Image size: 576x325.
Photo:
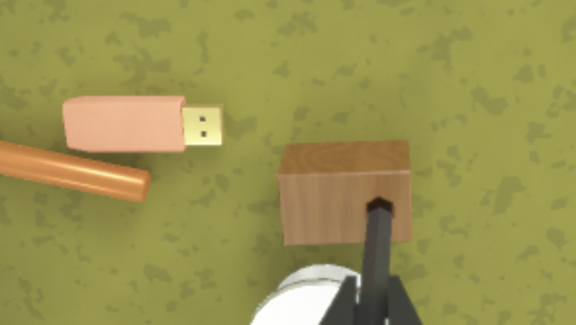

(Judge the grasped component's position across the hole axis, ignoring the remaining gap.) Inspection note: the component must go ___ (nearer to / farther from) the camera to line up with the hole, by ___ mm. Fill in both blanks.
Nearer to, 1.6 mm

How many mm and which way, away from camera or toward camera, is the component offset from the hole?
1.6 mm away from the camera.

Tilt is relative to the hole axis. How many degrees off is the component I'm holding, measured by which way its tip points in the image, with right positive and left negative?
2°

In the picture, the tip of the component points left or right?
right
